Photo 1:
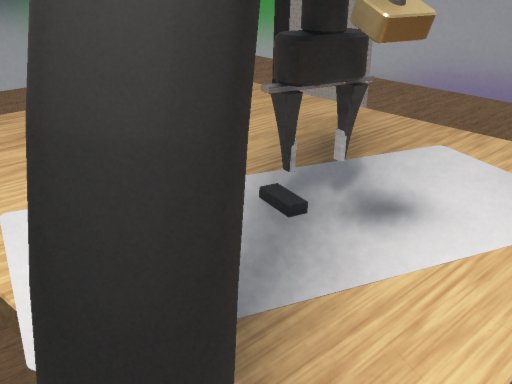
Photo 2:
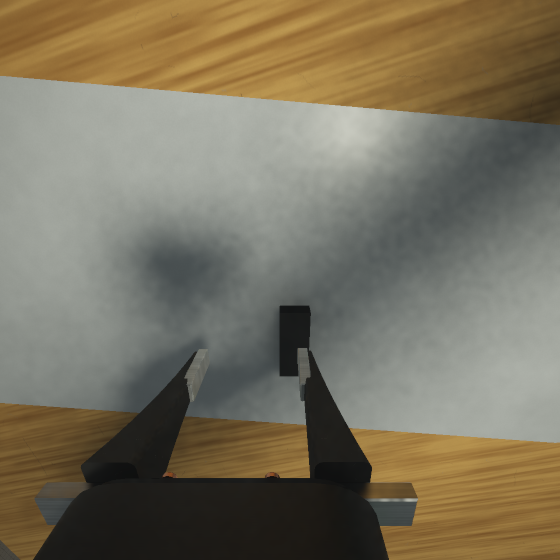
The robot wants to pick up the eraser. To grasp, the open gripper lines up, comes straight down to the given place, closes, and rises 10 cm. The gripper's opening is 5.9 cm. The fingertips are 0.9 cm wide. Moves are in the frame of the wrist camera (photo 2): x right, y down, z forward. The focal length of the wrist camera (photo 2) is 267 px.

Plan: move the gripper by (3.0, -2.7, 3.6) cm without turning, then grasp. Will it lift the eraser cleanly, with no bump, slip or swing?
Yes.

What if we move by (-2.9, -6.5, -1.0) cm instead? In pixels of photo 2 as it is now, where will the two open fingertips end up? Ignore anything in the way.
(157, 257) and (251, 255)

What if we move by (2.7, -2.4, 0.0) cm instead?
(249, 319) and (337, 318)

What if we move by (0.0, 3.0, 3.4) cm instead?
(220, 382) and (294, 381)
